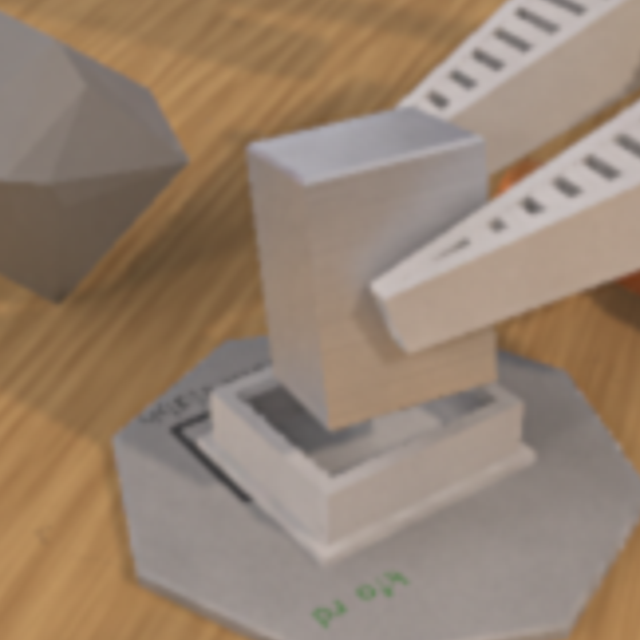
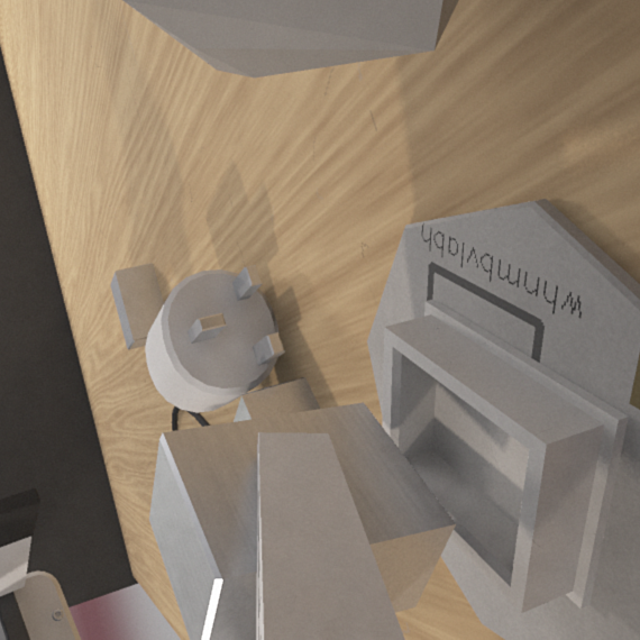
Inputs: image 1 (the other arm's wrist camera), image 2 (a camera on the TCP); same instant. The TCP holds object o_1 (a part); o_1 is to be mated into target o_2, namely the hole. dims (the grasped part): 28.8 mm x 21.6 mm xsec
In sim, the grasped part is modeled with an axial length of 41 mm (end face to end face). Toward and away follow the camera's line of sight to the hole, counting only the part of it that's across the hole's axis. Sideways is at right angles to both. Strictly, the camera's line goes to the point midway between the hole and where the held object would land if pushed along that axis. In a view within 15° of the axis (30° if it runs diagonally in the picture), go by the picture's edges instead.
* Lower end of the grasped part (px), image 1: (382, 381)
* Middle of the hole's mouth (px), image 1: (364, 396)
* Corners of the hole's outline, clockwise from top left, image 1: (243, 394), (392, 331), (488, 398), (332, 471)
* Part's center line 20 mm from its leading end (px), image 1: (372, 266)
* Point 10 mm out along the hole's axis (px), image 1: (365, 347)
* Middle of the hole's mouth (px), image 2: (447, 458)
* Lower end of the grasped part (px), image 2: (391, 499)
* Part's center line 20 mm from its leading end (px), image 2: (292, 520)
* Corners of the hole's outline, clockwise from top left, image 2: (396, 355), (522, 451), (505, 576), (392, 462)
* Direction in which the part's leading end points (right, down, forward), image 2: [0.93, -0.08, 0.35]
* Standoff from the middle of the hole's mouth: 9.2 mm
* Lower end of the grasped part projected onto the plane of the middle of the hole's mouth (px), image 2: (434, 484)
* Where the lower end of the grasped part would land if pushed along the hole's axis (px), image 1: (381, 426)

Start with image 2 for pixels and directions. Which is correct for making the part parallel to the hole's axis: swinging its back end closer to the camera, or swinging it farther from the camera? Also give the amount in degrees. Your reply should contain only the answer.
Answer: 7° farther

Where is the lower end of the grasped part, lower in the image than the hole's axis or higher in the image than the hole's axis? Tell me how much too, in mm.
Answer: 3.6 mm lower

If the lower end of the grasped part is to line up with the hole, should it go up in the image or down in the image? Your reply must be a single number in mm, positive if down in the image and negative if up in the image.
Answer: -3.6

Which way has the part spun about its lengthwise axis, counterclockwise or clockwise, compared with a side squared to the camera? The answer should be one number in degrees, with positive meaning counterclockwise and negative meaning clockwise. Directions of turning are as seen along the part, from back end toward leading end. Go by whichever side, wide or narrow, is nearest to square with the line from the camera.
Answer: 35

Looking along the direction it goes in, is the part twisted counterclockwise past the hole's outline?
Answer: No.

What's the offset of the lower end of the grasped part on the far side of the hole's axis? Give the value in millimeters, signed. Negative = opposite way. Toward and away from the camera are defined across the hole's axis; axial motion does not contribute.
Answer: 7.8
